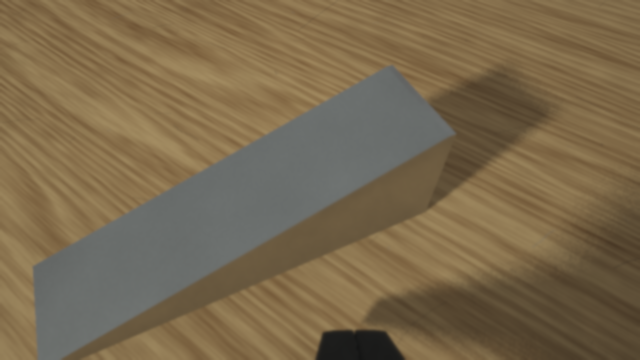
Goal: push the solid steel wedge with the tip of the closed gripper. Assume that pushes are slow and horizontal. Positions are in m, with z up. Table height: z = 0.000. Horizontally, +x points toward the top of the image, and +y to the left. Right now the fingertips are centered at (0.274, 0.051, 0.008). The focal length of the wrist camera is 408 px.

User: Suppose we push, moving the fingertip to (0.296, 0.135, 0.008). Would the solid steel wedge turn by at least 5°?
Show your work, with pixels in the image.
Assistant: The push goes from (353, 336) to (49, 254).
In the image, it goes mostly left.
The center of mass is at (288, 198). Projected to the push's height, it's at (289, 207).
The push's line passes below the center of mass.
Pushing left, below the center of mass, turns it clockwise.
Answer: Yes.

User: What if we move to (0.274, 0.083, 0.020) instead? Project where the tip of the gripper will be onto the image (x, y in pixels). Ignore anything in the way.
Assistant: (213, 319)
